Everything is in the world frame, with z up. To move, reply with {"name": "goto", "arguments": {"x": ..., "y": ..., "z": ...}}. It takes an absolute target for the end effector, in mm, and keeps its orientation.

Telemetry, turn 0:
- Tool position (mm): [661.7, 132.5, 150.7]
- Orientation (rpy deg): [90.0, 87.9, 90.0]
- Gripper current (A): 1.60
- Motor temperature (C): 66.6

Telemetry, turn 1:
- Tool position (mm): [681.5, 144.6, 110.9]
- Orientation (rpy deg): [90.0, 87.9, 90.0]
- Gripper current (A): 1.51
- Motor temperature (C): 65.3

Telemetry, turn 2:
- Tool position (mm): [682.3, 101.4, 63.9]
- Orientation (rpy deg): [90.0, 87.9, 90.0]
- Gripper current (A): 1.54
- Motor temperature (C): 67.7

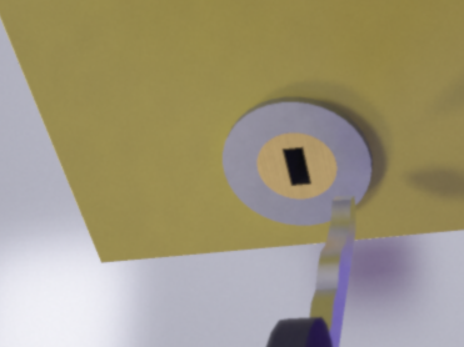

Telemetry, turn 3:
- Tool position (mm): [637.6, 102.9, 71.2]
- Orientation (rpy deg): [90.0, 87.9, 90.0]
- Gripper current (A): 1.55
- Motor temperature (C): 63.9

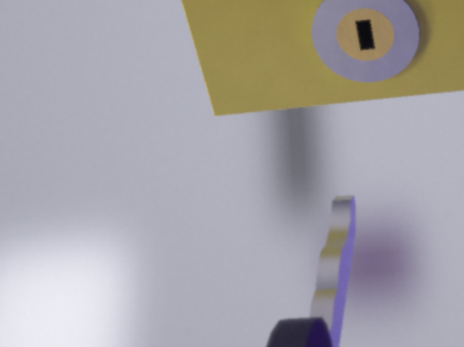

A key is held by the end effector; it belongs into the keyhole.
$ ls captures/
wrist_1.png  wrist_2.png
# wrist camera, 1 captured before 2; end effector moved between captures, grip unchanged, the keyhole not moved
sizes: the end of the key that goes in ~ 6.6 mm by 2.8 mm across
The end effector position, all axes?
[637.6, 102.9, 71.2]
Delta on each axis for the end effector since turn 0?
[-24.1, -29.6, -79.5]
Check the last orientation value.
[90.0, 87.9, 90.0]
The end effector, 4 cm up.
{"name": "goto", "arguments": {"x": 637.6, "y": 102.9, "z": 111.2}}
